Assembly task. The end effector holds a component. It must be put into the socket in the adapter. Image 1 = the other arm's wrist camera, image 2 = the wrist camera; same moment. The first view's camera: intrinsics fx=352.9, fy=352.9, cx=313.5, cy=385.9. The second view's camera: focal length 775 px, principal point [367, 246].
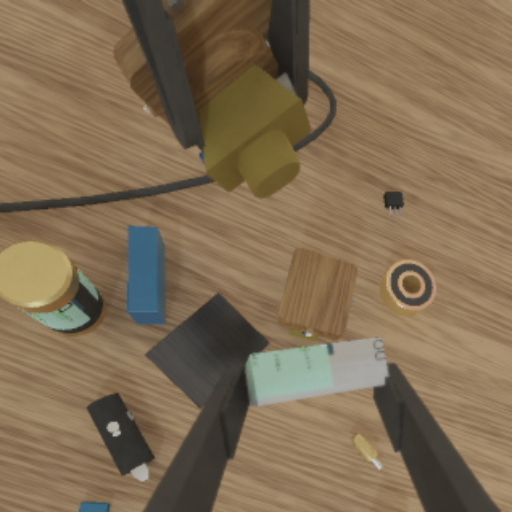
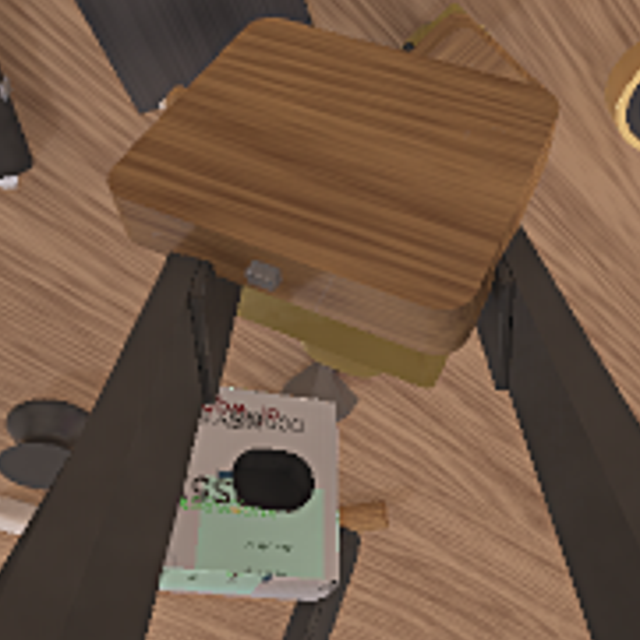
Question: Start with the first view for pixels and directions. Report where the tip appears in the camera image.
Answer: [277, 181]
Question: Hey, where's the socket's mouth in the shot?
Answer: [311, 355]
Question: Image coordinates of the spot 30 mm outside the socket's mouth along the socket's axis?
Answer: [299, 279]
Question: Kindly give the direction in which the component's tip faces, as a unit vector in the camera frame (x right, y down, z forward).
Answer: [0.49, 0.87, 0.09]
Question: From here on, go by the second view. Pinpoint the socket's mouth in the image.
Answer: [273, 479]
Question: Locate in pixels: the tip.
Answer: [351, 339]
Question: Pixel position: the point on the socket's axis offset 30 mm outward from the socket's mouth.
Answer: [306, 426]
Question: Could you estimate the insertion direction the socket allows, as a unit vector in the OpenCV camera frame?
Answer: [-0.35, 0.63, 0.70]
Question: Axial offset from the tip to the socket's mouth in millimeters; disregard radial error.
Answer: 69 mm
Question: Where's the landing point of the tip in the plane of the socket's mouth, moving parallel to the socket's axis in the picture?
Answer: [264, 481]
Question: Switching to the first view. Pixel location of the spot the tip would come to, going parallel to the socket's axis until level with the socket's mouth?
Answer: [306, 355]
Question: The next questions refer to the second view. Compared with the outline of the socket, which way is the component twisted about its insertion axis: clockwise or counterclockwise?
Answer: It's twisted clockwise.
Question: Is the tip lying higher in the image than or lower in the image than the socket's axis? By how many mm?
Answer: lower, 1 mm
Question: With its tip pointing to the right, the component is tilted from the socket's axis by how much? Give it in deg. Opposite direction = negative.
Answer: 21
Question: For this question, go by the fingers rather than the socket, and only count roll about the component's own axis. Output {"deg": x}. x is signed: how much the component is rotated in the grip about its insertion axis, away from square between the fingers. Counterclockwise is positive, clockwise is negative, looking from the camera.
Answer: {"deg": -27}
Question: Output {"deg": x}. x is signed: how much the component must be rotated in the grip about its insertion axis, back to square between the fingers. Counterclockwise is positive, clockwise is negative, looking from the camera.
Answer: {"deg": 27}
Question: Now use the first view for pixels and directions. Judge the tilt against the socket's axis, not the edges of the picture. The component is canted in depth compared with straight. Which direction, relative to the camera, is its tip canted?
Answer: Away from the camera
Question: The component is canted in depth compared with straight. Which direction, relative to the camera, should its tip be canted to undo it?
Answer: Toward the camera
